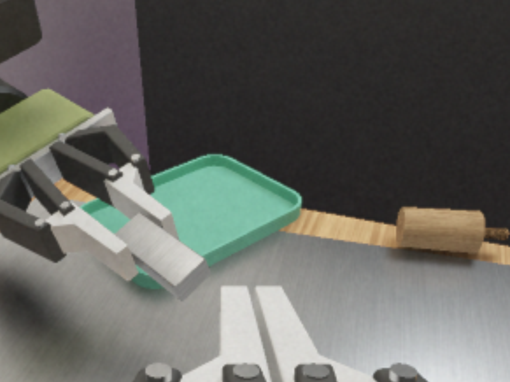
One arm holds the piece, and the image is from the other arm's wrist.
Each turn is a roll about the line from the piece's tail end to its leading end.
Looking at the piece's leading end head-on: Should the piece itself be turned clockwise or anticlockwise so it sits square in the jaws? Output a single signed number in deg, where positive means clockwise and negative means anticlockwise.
6
